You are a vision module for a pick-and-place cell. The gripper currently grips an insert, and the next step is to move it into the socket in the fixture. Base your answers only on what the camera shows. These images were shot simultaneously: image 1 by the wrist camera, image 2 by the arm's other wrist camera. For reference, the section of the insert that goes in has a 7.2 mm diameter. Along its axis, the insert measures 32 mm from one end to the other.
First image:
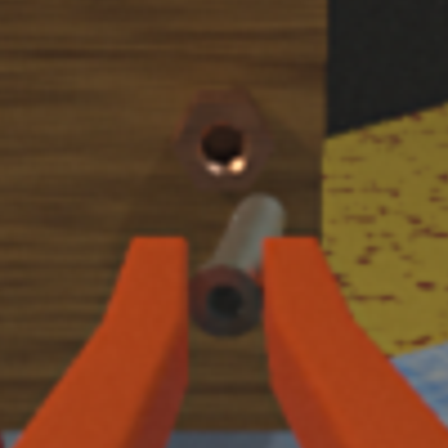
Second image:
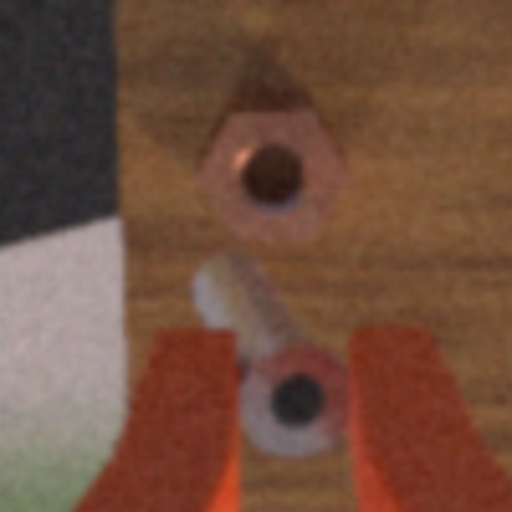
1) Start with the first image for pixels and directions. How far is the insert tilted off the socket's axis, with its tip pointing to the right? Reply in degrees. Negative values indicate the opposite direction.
11

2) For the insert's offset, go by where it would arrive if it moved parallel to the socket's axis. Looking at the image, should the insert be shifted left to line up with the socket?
Yes

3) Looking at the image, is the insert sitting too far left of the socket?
No
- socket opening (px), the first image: (223, 147)
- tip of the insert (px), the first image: (260, 219)
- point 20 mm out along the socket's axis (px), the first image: (225, 181)
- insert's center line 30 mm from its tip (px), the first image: (226, 297)
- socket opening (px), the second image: (273, 176)
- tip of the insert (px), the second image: (230, 288)
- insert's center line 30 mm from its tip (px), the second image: (294, 394)
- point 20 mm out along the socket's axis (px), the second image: (275, 226)
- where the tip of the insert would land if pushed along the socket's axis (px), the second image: (233, 179)
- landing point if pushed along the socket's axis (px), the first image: (249, 145)

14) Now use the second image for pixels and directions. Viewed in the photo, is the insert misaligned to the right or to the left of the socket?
Left

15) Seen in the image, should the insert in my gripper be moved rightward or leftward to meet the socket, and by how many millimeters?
Rightward, 4.5 mm
